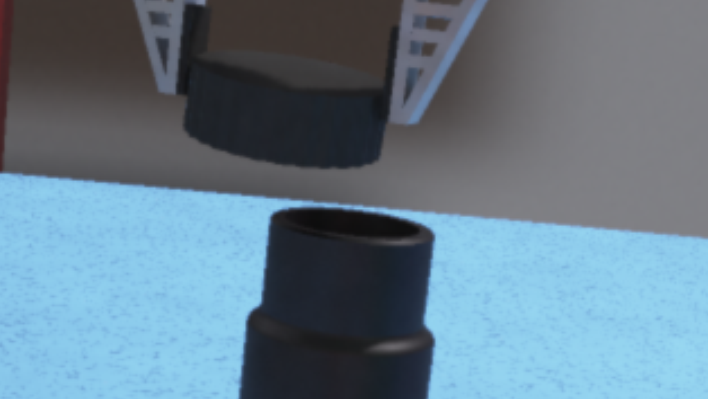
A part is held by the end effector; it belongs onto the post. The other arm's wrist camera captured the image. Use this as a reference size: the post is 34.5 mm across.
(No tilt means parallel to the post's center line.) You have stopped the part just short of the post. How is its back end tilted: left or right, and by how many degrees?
Right, 3°
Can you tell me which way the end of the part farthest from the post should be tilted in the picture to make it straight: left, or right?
Left
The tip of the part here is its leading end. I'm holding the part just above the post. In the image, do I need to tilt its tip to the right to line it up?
Yes
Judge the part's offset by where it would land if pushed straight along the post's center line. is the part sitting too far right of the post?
no
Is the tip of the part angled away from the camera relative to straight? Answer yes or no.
yes
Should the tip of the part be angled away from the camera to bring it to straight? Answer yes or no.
no
